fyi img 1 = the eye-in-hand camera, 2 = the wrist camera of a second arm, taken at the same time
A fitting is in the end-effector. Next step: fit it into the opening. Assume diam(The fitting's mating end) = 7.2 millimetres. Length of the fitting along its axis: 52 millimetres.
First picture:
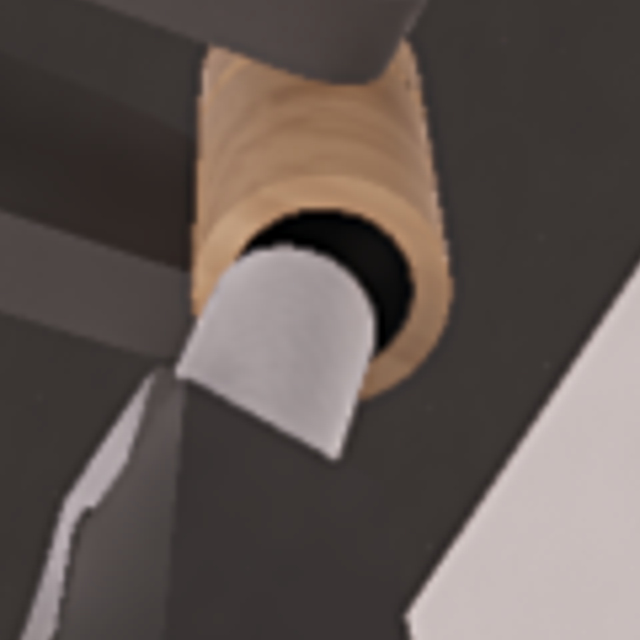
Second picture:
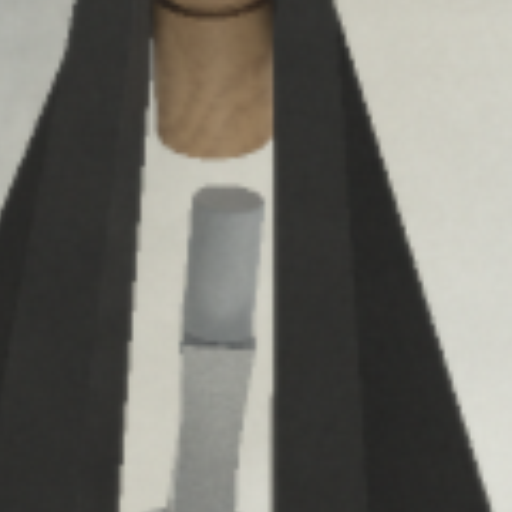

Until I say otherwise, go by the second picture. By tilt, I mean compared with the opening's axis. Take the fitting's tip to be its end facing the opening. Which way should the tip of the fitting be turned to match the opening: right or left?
Left
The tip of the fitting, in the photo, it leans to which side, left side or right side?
right
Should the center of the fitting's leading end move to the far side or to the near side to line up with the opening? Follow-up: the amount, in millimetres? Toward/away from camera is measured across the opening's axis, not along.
2 mm to the far side
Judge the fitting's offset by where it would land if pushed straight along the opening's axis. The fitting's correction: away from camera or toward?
Away from the camera.
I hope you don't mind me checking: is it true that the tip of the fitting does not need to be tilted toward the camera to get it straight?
No
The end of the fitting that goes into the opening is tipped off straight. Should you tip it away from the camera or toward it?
toward
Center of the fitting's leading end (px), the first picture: (291, 321)
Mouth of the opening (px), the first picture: (321, 291)
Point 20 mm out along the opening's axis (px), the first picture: (336, 545)
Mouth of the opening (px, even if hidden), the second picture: (215, 128)
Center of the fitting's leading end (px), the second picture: (228, 198)
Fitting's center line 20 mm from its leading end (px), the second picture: (213, 377)
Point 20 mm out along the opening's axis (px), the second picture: (219, 294)
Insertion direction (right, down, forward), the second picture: [0.00, -0.93, -0.36]
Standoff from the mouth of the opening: 7 mm
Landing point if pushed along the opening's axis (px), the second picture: (227, 140)
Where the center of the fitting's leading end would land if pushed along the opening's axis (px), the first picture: (289, 248)
